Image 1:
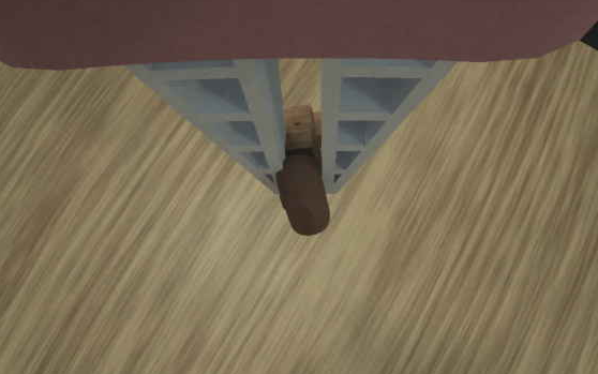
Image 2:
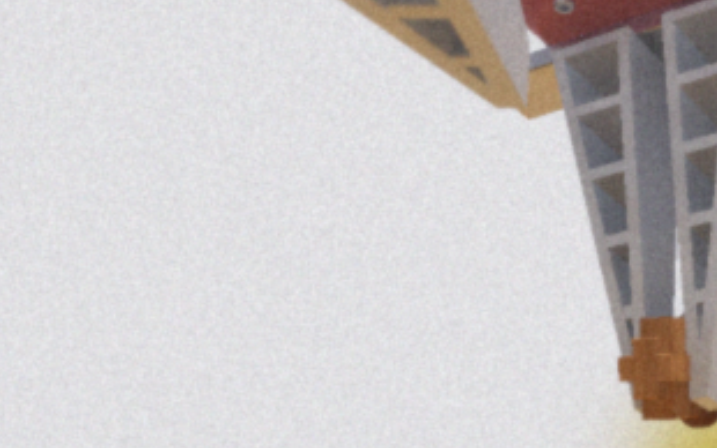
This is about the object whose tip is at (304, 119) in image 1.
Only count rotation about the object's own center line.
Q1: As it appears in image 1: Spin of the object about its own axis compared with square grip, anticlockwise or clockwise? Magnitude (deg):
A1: anticlockwise, 8°
